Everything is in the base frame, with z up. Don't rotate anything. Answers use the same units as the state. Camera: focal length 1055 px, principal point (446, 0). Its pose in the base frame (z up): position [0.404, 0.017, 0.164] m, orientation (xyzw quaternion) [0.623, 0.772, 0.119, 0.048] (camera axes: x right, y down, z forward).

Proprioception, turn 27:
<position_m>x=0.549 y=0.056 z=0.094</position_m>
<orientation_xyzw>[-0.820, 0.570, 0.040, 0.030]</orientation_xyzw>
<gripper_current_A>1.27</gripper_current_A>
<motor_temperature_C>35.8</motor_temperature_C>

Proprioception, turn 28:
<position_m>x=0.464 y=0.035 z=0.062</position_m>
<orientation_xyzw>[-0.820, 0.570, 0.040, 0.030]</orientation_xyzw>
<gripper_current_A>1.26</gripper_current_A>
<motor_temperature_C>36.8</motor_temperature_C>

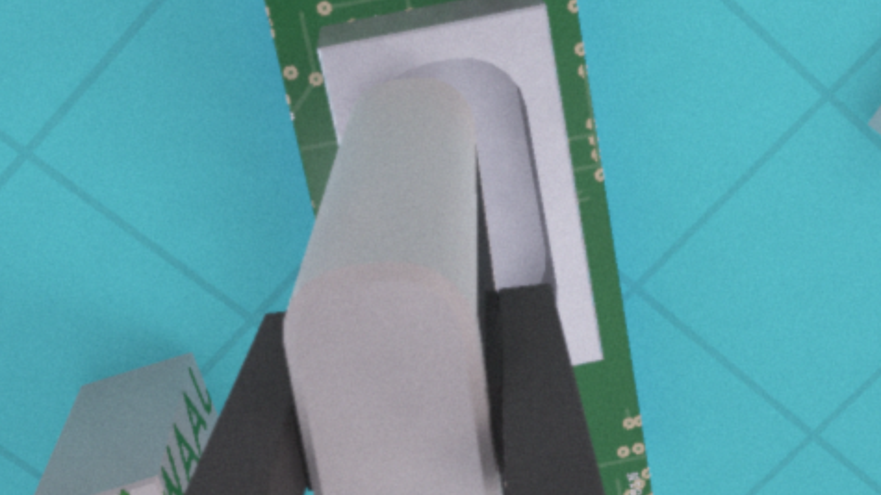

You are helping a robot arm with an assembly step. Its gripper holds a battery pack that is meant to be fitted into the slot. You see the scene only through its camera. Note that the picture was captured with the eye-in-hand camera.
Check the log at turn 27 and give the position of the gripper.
x=0.549 y=0.056 z=0.094
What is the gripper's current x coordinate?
0.464
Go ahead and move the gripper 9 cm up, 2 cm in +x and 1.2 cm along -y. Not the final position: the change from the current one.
x=0.020 y=-0.012 z=0.090
